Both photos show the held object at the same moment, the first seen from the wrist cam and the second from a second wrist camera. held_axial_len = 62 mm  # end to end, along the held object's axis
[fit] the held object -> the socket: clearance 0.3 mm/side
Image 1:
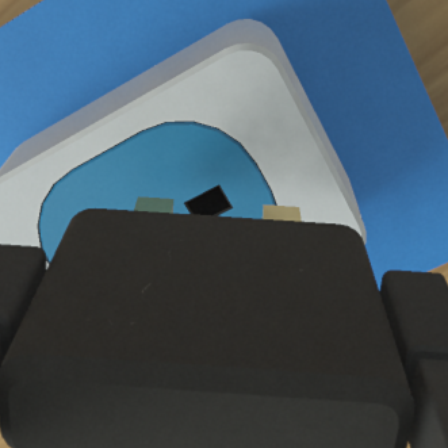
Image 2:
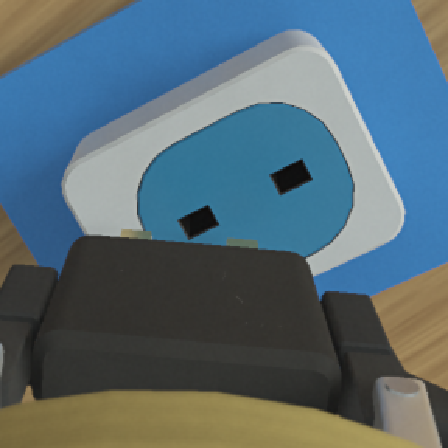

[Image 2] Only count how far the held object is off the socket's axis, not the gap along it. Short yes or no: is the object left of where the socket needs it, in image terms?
Yes

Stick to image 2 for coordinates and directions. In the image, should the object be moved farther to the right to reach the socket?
Yes

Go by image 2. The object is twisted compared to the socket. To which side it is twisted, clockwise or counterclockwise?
Clockwise

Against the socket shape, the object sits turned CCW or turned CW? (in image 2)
CW

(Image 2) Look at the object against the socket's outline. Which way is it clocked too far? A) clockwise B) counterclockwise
A

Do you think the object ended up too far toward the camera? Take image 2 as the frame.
No
